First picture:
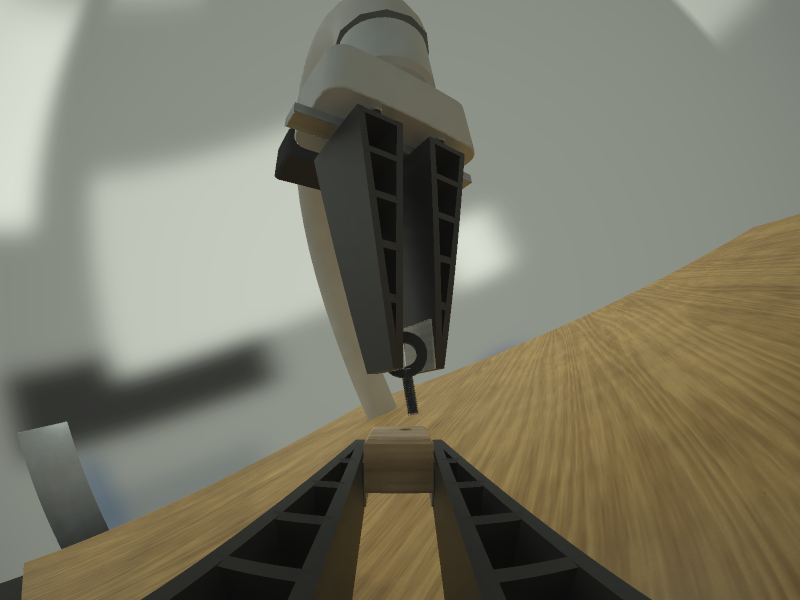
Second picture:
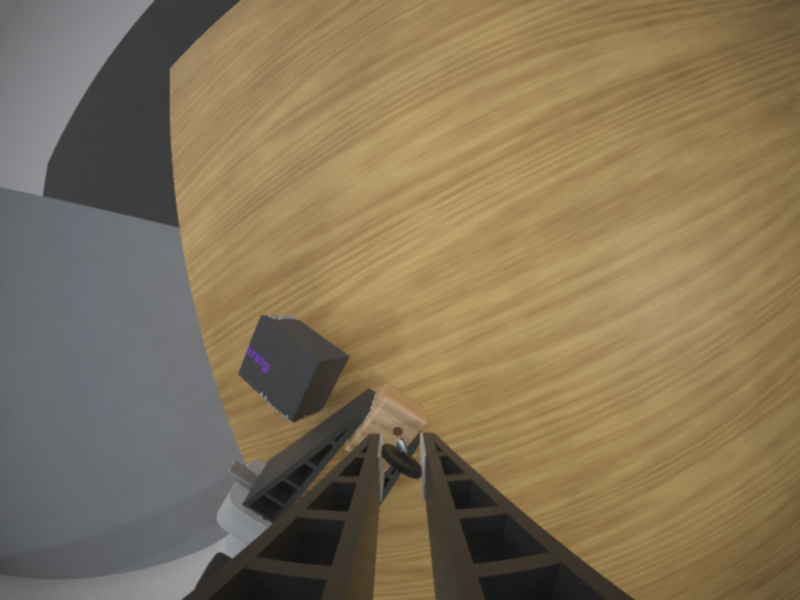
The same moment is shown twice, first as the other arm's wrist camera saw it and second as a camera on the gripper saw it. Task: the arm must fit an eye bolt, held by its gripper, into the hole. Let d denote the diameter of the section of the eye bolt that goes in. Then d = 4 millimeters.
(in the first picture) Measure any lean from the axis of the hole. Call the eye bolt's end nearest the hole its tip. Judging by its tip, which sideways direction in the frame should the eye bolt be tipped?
Left
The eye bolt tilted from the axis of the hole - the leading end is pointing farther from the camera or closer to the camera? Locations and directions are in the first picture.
closer
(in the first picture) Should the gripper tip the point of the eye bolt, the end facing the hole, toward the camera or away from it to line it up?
Away from it
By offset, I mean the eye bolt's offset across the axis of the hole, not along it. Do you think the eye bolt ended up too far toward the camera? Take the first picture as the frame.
Yes
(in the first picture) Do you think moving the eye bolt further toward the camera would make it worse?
Yes
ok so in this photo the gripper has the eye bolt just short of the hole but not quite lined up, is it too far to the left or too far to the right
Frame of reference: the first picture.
too far to the right
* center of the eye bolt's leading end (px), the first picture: [413, 414]
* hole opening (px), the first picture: [406, 429]
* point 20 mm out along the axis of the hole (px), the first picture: [406, 370]
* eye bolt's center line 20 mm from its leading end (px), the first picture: [404, 357]
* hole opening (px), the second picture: [397, 432]
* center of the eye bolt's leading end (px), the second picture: [401, 443]
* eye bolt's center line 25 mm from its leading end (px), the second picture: [401, 464]
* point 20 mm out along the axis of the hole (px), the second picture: [397, 459]
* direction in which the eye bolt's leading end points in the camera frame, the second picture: [0.00, 0.12, 0.99]
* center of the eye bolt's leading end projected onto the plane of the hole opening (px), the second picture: [401, 436]
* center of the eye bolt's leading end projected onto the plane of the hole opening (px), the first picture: [413, 429]
